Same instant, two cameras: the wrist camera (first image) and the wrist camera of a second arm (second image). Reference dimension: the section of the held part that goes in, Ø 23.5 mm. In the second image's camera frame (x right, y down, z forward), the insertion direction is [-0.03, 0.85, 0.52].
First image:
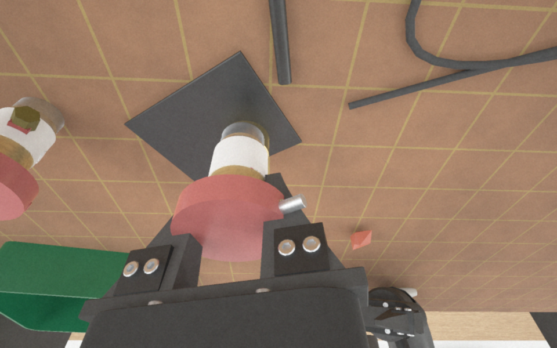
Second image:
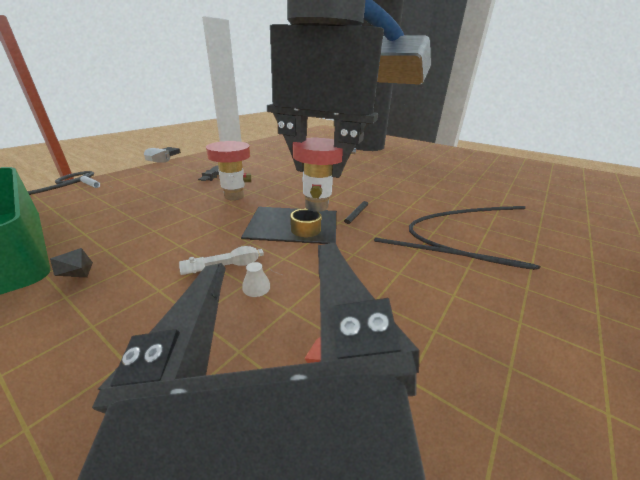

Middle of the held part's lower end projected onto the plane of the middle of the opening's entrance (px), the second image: (316, 209)
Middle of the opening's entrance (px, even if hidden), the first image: (244, 156)
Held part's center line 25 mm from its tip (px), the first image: (239, 170)
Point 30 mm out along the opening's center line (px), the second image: (306, 185)
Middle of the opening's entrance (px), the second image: (306, 215)
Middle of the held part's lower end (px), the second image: (316, 206)
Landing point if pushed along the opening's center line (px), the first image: (243, 135)
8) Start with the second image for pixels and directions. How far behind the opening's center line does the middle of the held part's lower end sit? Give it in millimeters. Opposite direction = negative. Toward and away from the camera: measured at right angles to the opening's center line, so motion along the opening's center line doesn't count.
12.8
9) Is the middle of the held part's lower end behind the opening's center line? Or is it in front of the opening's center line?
Behind
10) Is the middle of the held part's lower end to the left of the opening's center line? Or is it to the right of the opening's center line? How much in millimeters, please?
10.2 mm right
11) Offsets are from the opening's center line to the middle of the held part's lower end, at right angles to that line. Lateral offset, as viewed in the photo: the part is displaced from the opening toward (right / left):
Right
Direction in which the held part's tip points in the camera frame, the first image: [-0.02, -0.72, 0.70]
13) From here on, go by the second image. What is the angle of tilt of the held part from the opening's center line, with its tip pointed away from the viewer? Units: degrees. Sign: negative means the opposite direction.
0
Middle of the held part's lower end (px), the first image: (243, 138)
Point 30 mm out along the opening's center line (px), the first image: (239, 194)
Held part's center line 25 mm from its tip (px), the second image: (317, 182)
